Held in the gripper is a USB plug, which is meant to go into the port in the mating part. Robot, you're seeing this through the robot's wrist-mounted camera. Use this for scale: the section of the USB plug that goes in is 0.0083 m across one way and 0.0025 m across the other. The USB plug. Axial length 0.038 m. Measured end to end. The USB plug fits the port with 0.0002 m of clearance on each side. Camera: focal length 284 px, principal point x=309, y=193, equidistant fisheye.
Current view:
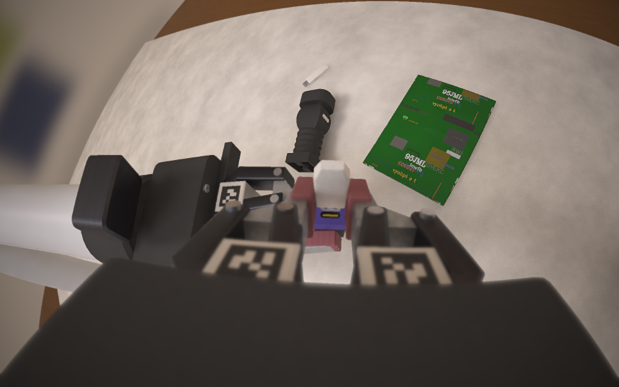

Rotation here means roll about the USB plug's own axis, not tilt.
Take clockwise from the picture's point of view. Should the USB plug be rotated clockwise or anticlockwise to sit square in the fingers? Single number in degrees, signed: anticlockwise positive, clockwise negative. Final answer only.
0

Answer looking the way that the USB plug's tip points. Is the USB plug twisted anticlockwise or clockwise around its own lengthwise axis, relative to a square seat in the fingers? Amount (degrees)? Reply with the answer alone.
0°
